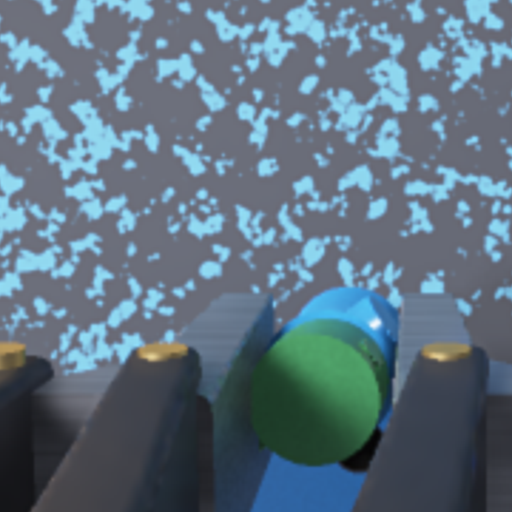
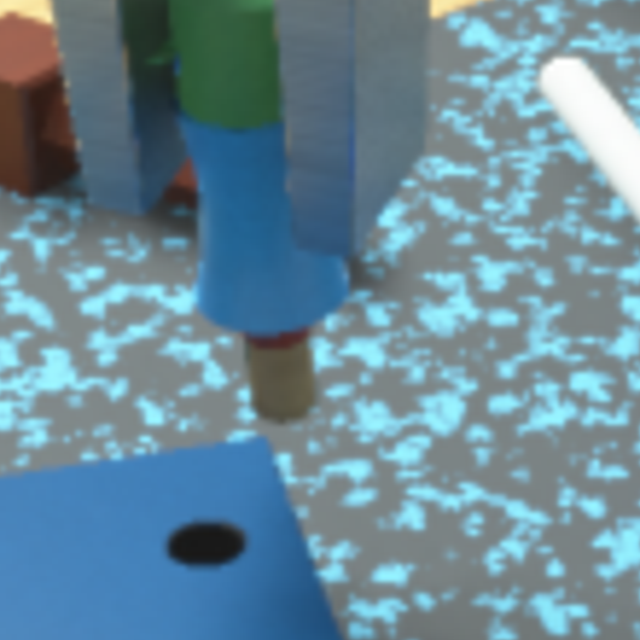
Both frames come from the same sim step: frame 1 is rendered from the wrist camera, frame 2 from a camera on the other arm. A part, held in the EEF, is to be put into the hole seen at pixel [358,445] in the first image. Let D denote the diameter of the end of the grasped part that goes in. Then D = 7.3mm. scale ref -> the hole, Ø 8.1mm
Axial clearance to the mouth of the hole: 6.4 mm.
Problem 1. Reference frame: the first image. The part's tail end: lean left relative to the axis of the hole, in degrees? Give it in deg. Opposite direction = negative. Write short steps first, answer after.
Tip at (361, 329)
50 mm back along its center line: (314, 397)
If it were straight, that would be at (321, 366)
The difference has a component of 6.6 px left
At about 8.92 px/mm, that's 6.6 / 8.92 = 0.7 mm
Its tail end leans asin(0.7 / 50) = 1° that way, so its tip points right
Answer: 1
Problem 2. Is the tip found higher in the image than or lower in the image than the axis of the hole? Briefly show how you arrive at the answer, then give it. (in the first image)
Tip at (361, 329), hole at (358, 445)
Gap along the axis ≈ 6.4 mm
Pushed straight in, it lands at (365, 326)
Its miss has a component of 119.2 px toward the top of the picture
Scale that way ≈ 6.43 px/mm
Offset = 119.2 / 6.43 = 18.5 mm
Answer: Higher
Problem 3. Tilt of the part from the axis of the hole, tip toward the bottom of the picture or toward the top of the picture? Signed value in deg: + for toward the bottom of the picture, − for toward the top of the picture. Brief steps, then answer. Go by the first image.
Tip at (361, 329)
50 mm back along its center line: (314, 397)
If it were straight, that would be at (321, 366)
The difference has a component of 31.3 px toward the bottom of the picture
At about 8.95 px/mm, that's 31.3 / 8.95 = 3.5 mm
Its tail end leans asin(3.5 / 50) = 4° that way, so its tip points toward the top of the picture
Answer: -4
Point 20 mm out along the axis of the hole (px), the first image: (345, 470)
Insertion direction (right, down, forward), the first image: [0.04, 0.00, 1.00]
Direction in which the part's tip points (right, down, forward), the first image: [0.05, -0.07, 1.00]
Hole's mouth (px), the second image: (206, 543)
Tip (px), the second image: (284, 404)
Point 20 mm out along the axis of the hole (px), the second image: (195, 380)
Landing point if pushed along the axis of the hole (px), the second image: (286, 453)
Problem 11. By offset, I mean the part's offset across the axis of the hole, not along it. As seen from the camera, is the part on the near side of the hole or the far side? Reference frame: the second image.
far
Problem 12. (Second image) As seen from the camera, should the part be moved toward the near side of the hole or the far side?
near
